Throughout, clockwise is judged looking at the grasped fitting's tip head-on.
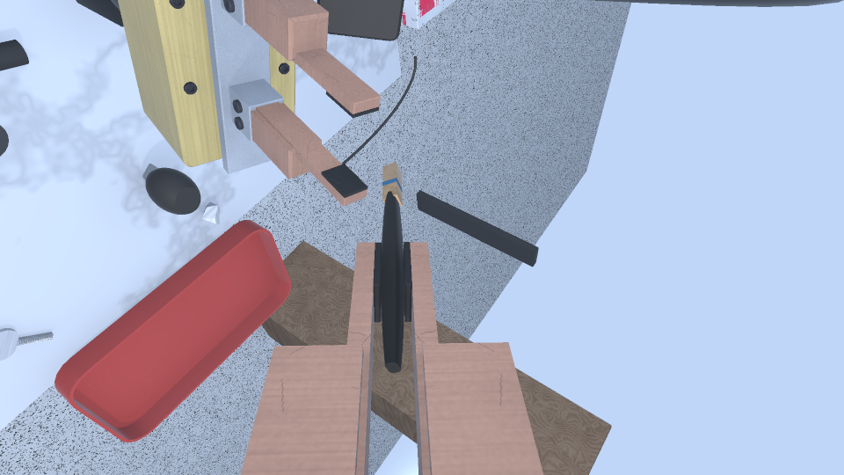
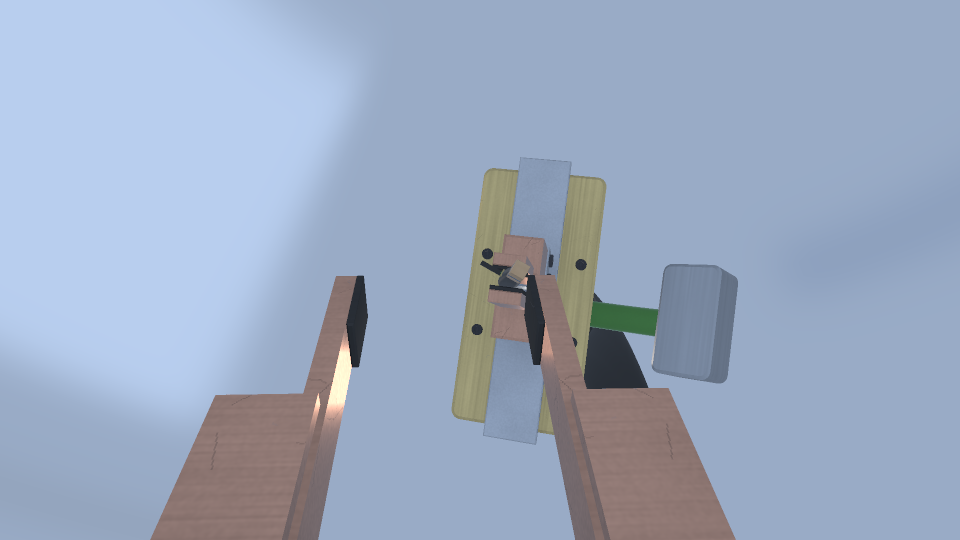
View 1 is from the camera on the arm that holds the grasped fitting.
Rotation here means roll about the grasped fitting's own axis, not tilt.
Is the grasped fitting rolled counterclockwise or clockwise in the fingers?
clockwise
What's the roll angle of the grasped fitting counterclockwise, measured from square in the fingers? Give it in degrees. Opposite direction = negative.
-22
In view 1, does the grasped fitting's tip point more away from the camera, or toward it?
away
